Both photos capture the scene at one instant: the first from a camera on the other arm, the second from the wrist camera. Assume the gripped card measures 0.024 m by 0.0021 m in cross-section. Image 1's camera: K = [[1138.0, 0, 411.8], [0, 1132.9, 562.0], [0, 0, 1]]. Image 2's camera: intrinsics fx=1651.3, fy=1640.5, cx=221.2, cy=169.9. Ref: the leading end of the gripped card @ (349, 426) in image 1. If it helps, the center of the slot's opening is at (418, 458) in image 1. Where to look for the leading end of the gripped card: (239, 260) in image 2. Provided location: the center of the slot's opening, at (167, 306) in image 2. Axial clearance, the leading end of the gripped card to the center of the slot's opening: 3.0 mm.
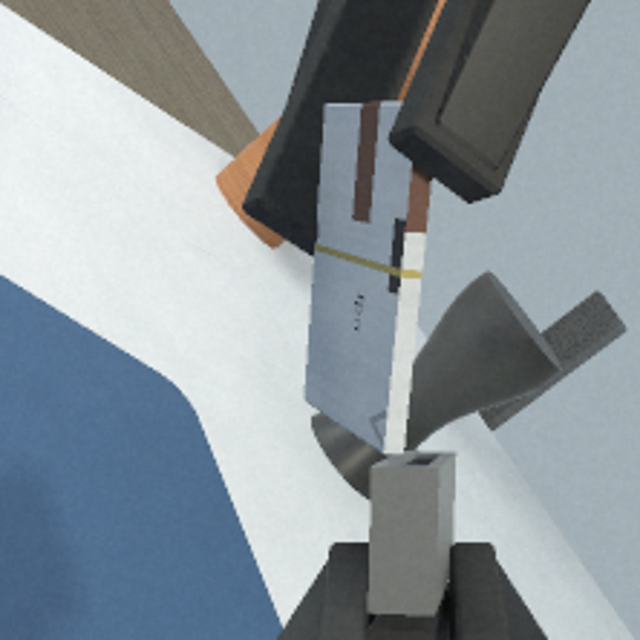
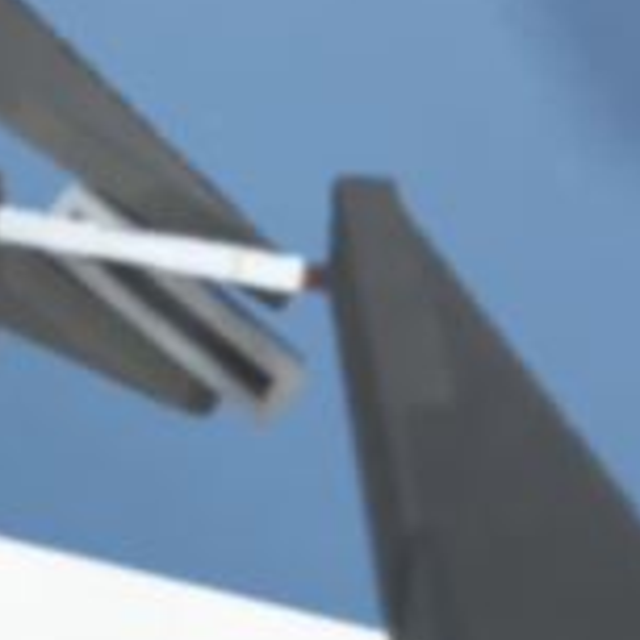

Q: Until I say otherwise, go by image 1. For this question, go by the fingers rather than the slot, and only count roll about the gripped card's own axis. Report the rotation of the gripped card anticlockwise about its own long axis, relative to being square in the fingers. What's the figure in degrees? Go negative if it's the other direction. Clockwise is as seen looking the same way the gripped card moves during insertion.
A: -8.9

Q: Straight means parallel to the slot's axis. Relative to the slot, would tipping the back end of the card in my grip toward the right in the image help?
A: No

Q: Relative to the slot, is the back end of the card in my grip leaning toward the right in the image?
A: Yes

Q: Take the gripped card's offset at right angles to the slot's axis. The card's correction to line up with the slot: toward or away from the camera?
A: Toward

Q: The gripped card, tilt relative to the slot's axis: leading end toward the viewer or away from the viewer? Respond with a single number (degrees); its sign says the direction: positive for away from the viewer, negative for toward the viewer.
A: 10.6

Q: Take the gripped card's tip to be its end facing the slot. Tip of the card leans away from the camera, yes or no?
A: Yes

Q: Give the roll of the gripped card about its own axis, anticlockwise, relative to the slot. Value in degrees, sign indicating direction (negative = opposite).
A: 29.9

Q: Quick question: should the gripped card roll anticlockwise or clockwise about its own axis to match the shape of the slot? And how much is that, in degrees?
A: 29.9° clockwise
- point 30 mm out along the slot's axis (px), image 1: (427, 158)
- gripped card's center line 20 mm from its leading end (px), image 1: (366, 231)
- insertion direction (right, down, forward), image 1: [-0.03, 0.99, 0.15]
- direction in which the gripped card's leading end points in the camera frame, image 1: [-0.10, 0.94, 0.33]
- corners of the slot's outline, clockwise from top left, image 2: (75, 212), (277, 380), (260, 400), (58, 233)
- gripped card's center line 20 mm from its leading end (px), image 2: (182, 253)
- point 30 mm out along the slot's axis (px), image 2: (137, 323)
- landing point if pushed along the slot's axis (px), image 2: (240, 259)
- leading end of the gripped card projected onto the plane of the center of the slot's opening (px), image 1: (349, 454)
